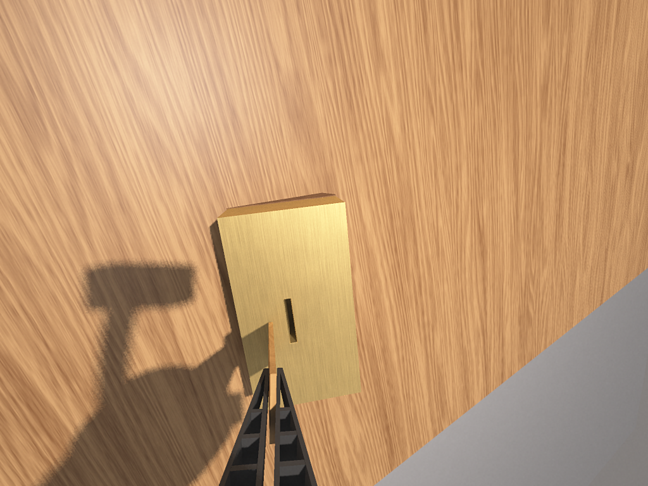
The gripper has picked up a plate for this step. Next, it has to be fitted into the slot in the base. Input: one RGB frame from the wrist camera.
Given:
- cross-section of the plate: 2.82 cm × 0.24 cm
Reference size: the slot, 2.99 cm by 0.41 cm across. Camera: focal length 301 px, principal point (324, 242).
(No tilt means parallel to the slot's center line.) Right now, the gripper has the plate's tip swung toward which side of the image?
Left
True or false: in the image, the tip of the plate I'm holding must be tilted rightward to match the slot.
True
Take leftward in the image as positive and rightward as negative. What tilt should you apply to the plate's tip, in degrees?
-2.9°
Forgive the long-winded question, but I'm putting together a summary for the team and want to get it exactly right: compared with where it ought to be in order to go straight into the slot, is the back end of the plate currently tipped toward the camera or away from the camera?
Toward
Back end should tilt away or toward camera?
away
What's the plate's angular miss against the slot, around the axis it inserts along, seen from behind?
9.0 degrees clockwise
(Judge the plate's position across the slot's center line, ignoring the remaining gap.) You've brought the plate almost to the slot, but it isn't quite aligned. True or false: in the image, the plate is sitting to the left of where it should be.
True
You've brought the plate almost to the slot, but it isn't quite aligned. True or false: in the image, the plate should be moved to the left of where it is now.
False
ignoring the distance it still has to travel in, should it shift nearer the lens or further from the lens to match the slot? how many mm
nearer the lens, 13.7 mm
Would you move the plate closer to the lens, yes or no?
Yes
